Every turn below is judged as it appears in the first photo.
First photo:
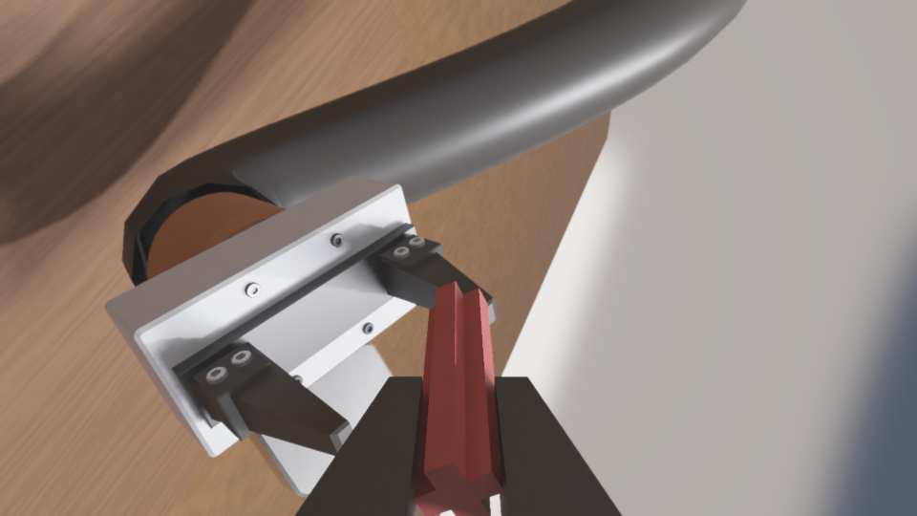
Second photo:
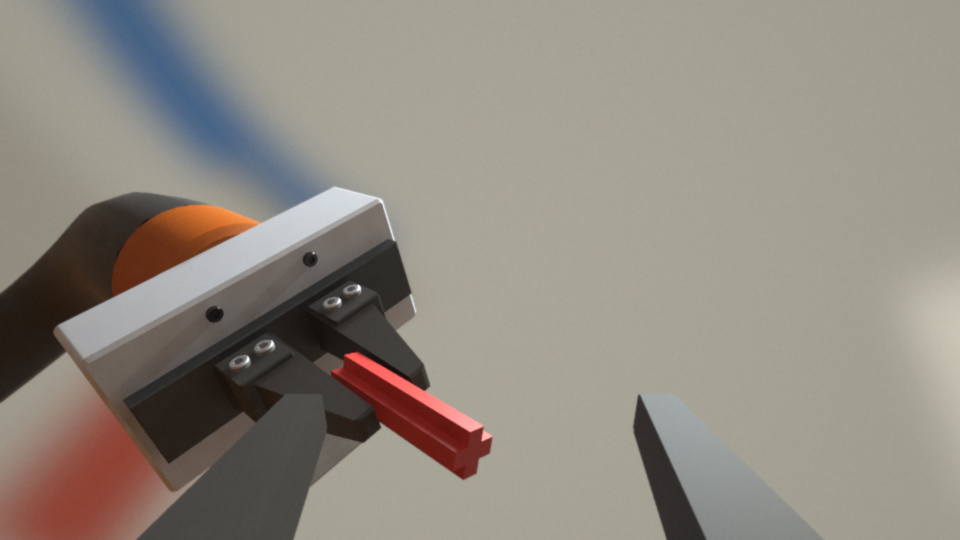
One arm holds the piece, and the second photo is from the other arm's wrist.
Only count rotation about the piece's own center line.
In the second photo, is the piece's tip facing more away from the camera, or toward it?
toward
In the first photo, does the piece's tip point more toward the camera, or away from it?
away
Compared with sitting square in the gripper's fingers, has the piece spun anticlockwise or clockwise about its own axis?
anticlockwise
